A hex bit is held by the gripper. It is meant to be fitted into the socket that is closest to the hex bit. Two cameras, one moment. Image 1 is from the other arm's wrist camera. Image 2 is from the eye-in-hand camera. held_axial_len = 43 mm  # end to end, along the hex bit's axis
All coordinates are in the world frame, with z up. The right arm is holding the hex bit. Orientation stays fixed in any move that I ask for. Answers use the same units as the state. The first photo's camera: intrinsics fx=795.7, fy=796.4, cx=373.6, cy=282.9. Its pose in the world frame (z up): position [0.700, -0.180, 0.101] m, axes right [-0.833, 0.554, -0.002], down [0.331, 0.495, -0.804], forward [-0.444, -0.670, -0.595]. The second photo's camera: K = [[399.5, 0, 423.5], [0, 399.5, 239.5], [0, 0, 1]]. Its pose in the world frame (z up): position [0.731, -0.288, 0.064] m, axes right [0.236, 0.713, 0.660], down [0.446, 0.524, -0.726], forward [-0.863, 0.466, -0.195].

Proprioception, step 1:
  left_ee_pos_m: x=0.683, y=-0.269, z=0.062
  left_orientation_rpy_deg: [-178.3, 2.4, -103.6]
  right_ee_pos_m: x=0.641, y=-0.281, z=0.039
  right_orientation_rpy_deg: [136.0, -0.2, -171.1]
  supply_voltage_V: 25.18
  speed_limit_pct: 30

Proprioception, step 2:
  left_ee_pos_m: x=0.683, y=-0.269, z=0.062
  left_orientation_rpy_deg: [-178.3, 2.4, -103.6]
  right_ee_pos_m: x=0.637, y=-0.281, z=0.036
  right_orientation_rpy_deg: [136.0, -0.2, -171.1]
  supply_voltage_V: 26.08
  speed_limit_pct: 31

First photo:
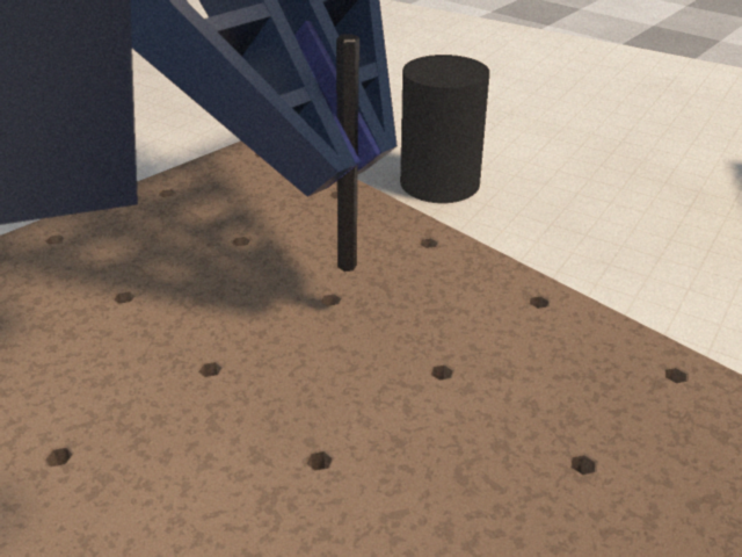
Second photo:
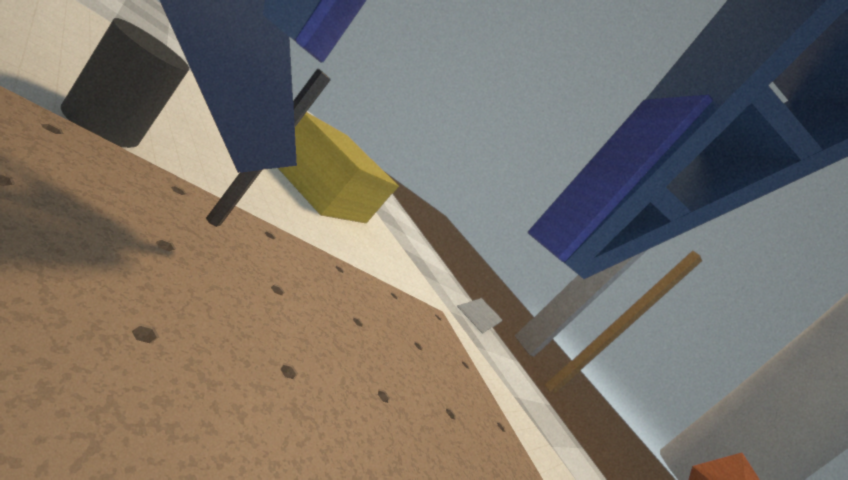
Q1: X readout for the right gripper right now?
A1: 0.637 m
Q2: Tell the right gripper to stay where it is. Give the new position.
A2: x=0.637, y=-0.281, z=0.036
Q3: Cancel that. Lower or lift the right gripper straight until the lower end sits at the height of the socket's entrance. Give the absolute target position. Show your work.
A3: Now at x=0.637, y=-0.281, z=0.036
Move by x=0.000, y=0.000, z=-0.010
x: 0.637 + 0.000 = 0.637
y: -0.281 + 0.000 = -0.281
z: 0.036 - 0.010 = 0.026
Final answer: x=0.637, y=-0.281, z=0.026
